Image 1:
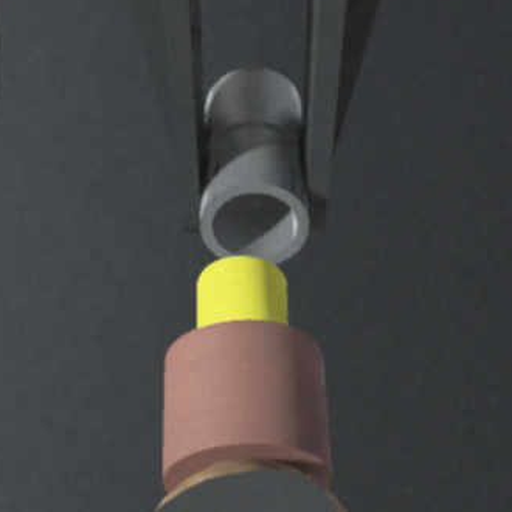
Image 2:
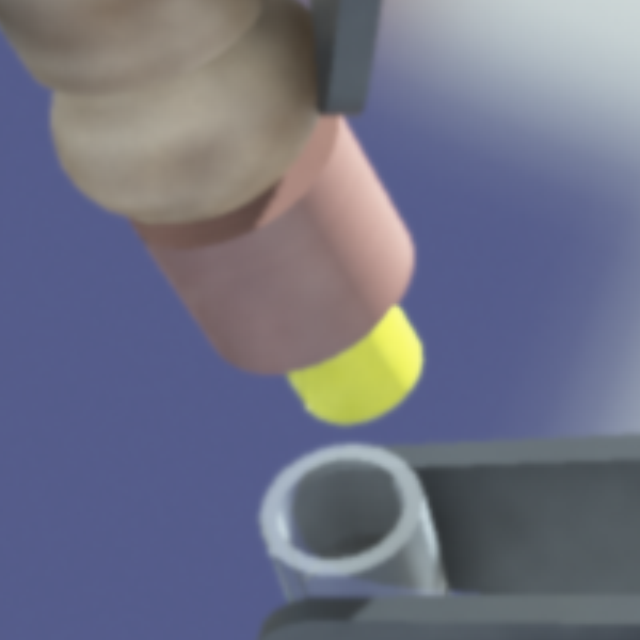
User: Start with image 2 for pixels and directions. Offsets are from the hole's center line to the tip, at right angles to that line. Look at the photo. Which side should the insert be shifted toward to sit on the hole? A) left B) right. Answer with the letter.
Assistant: A
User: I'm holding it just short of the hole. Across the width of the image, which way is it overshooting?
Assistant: To the right.
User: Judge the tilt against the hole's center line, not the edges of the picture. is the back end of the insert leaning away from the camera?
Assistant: yes
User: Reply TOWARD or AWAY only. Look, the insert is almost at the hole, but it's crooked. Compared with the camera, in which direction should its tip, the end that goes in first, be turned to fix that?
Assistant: AWAY
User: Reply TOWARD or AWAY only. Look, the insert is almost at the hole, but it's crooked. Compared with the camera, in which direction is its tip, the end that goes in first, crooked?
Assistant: TOWARD
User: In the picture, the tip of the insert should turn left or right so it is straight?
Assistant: left
